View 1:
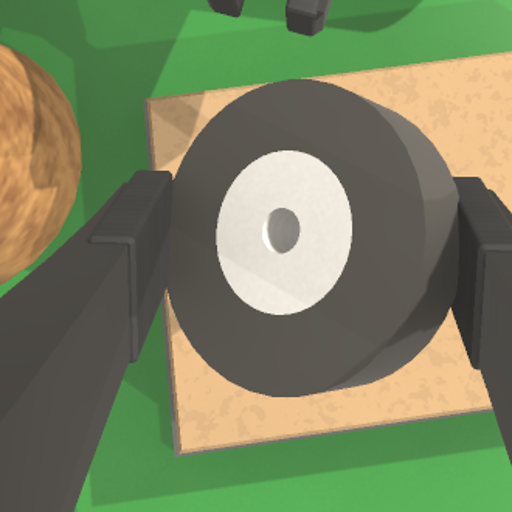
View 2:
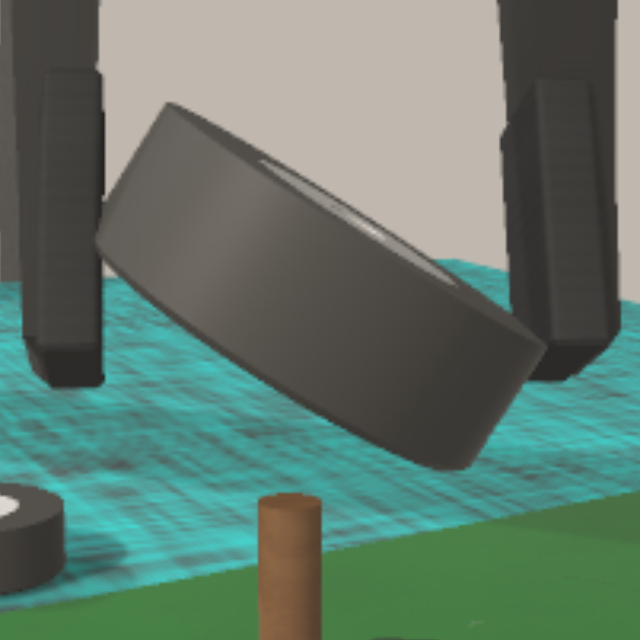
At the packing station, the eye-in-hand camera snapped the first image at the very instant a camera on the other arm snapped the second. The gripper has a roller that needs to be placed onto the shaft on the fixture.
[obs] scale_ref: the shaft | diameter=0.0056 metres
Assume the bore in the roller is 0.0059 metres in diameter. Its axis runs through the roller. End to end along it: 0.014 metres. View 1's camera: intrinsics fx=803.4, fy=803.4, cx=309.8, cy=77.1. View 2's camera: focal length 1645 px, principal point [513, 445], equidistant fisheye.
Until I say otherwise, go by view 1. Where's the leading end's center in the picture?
[332, 237]

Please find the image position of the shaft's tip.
[327, 199]

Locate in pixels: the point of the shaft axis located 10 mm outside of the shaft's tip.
[329, 193]

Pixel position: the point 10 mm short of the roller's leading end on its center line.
[295, 232]

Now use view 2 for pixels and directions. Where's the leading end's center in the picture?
[277, 351]

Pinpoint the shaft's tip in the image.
[289, 501]

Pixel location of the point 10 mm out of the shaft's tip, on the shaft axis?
[290, 389]

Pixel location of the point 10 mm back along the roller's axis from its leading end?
[336, 256]

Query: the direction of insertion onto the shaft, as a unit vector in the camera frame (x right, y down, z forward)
[-0.04, 0.97, 0.23]

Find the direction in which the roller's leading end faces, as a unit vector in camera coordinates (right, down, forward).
[-0.55, 0.83, 0.11]

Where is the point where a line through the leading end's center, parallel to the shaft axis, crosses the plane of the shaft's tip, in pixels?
[276, 482]

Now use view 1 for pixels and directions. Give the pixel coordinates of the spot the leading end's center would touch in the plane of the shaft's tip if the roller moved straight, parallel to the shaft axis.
[330, 239]

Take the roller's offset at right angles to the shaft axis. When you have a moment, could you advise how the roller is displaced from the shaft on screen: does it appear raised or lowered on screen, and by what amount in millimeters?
Lowered, 6.4 mm

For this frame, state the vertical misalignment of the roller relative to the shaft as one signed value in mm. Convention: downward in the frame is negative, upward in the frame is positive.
-6.4 mm

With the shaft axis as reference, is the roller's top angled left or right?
left

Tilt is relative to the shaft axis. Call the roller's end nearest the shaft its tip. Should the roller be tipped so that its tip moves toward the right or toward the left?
Its tip should move toward the left.

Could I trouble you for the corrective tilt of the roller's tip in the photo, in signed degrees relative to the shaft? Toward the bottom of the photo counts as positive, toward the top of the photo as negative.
-2°

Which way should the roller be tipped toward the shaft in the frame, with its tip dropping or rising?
rising
